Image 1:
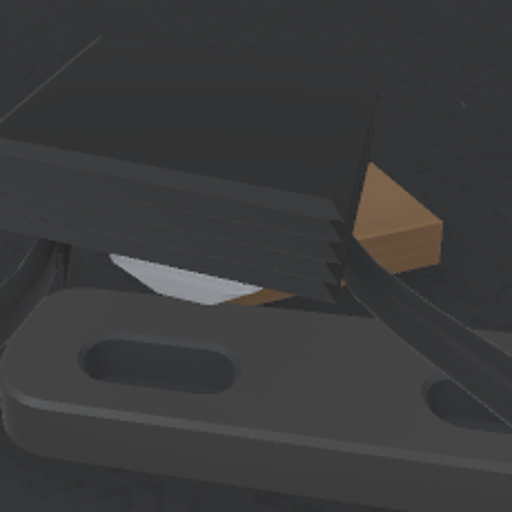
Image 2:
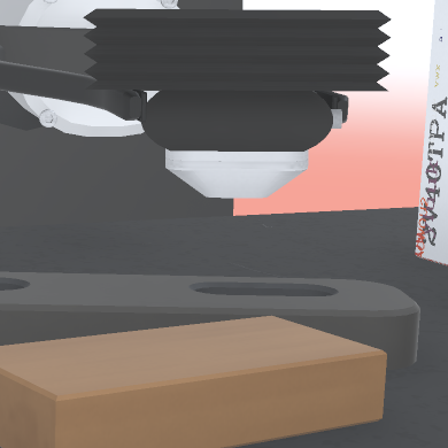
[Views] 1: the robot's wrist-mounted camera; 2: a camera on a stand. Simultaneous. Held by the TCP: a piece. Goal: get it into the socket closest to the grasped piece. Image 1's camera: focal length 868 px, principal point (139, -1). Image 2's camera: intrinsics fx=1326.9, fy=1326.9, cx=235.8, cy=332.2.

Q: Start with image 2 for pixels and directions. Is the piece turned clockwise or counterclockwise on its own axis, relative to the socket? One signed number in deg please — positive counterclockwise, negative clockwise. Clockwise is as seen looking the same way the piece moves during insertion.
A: -8
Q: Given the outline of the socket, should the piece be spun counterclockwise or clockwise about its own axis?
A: Counterclockwise
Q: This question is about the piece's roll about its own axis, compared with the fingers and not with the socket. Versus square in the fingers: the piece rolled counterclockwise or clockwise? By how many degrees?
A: Clockwise, 20°
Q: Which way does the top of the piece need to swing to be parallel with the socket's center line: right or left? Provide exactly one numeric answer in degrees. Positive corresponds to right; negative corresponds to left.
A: 2
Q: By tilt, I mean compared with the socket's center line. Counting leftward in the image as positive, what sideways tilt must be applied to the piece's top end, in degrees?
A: -2°
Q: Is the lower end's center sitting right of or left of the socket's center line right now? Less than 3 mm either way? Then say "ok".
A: Left
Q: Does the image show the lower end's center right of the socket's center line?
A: No
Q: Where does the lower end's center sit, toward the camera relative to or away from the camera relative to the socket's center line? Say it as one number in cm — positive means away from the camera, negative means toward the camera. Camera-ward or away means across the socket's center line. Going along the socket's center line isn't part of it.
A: 0.2
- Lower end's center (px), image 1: (187, 290)
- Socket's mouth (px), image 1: (158, 361)
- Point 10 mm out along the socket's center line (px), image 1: (157, 318)
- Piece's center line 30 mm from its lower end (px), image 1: (192, 142)
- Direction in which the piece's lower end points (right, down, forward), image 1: [-0.01, 0.95, 0.31]
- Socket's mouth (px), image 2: (263, 289)
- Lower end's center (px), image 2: (236, 196)
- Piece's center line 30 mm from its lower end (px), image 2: (237, 50)
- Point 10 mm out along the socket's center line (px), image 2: (266, 242)
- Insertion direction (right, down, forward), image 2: [-0.05, 0.97, 0.22]
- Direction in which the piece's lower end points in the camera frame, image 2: [-0.01, 0.97, 0.23]
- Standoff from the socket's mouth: 1.9 cm
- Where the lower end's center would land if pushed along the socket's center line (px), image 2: (232, 285)
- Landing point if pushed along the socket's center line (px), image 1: (188, 376)
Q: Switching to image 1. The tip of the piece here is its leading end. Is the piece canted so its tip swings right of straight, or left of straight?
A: Left
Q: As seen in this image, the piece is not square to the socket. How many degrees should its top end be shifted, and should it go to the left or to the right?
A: 2 degrees, to the left
